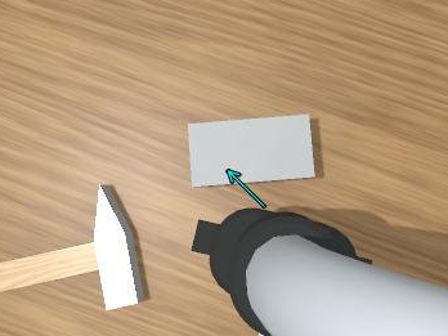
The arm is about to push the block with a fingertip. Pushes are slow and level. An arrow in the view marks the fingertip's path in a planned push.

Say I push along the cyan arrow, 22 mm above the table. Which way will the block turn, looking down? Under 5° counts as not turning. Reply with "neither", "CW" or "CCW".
CW
